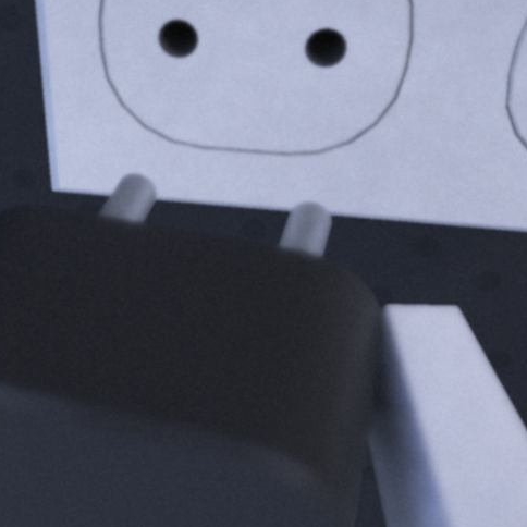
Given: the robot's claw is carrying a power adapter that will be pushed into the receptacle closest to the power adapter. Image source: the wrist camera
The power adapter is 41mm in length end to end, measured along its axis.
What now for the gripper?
Tilt the power adapter's rear end 7.8° right and 2.4° to the near side, pivoting on its tip. Shift the power adapter 5.9 mm to the near side. Then push it straight in.
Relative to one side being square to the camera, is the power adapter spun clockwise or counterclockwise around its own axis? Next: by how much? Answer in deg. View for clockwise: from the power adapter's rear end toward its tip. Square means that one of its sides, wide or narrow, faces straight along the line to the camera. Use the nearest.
Counterclockwise, 18.2°
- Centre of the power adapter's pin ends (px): [223, 202]
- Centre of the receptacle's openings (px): [251, 43]
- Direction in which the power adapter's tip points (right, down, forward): [0.29, -0.59, 0.75]
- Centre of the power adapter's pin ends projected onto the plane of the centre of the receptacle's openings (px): [246, 85]
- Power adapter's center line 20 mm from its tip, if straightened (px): [199, 321]
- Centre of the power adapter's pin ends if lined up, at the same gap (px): [228, 153]
